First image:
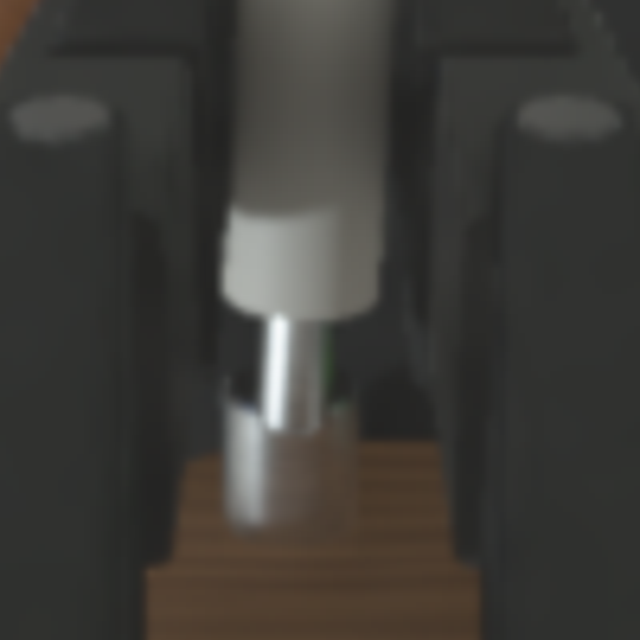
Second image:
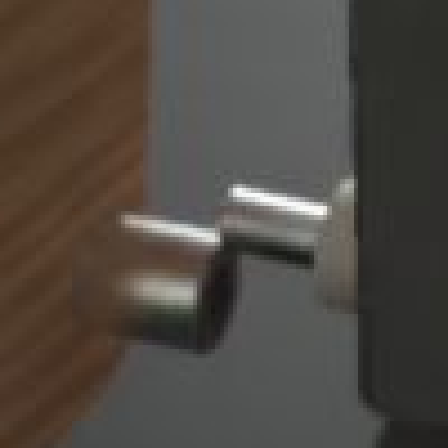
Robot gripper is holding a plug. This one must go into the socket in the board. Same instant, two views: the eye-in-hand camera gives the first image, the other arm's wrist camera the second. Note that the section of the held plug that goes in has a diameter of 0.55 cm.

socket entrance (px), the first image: (291, 385)
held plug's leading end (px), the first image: (292, 423)
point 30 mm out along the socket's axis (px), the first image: (289, 23)
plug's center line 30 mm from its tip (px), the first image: (314, 45)
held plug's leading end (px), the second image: (224, 217)
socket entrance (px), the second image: (219, 295)
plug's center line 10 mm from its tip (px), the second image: (328, 241)
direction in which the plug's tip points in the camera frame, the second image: [-0.93, -0.22, 0.28]
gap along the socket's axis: 0.3 mm
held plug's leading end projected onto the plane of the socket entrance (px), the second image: (221, 217)
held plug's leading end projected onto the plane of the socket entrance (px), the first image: (292, 426)
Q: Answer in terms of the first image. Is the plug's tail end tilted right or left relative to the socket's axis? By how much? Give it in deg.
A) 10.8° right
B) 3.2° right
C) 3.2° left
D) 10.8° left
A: B
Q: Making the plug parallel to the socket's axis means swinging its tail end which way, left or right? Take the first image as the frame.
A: left
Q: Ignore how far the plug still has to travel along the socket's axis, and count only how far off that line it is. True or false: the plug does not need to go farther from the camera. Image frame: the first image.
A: False
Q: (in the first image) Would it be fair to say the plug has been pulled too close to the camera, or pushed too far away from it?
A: pulled
